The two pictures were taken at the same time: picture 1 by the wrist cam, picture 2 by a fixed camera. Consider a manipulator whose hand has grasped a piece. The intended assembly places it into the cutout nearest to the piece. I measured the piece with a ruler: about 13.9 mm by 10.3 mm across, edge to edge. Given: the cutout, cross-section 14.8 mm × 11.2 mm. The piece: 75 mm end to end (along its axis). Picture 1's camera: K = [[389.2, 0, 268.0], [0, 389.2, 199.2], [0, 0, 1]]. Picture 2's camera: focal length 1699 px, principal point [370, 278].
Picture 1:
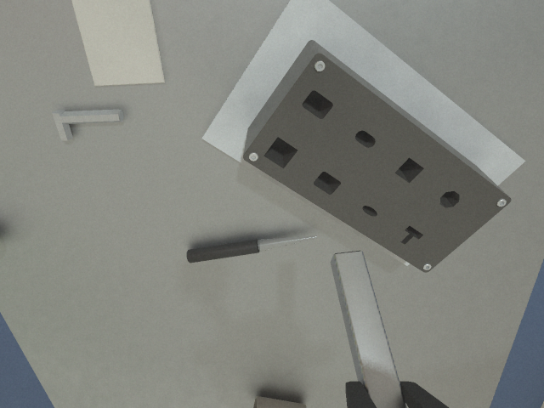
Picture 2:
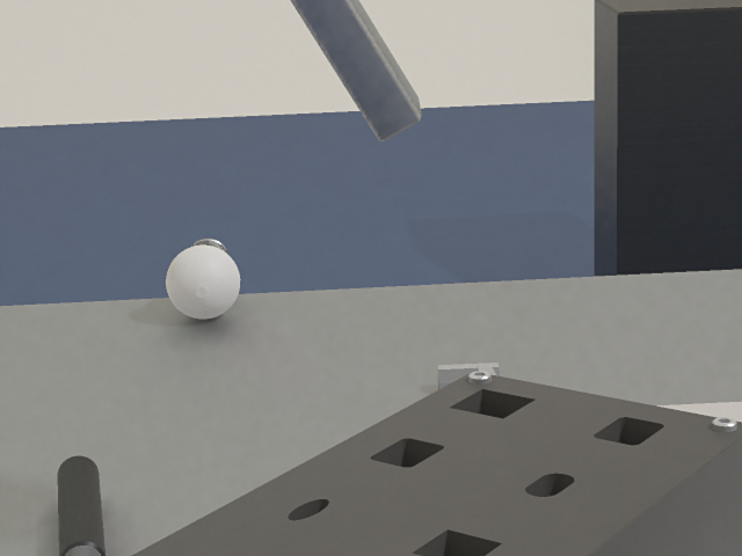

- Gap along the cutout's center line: 73.5 mm

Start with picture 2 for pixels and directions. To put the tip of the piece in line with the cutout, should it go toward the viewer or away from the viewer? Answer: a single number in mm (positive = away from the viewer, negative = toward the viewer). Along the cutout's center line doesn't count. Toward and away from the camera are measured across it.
0.0

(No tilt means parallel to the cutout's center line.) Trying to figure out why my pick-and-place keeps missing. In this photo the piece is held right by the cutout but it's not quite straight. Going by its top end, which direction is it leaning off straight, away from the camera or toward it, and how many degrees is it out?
Toward the camera, 10°
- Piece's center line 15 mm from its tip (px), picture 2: [363, 61]
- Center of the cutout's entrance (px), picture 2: [407, 452]
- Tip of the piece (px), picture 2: [400, 121]
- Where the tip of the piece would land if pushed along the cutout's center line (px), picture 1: [327, 182]

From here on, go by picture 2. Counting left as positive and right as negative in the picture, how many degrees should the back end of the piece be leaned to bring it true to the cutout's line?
-29°

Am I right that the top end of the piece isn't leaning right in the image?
Yes
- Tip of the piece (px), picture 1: [345, 255]
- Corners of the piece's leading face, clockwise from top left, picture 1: [334, 253], [361, 250], [356, 257], [331, 260]
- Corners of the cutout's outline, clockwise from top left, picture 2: [367, 458], [405, 437], [447, 446], [409, 468]
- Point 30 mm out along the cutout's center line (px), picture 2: [403, 321]
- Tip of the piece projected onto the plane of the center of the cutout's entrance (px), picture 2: [411, 452]
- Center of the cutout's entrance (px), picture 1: [327, 183]
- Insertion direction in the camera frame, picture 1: [0.01, -0.50, 0.87]

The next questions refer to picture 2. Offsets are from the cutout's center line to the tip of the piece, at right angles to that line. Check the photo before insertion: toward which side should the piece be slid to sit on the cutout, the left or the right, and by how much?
The left, 0.8 mm

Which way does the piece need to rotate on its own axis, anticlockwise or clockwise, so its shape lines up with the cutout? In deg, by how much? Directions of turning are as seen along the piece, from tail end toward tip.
Clockwise, 35 degrees

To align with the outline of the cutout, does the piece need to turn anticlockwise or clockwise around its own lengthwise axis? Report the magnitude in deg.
Clockwise, 35 degrees
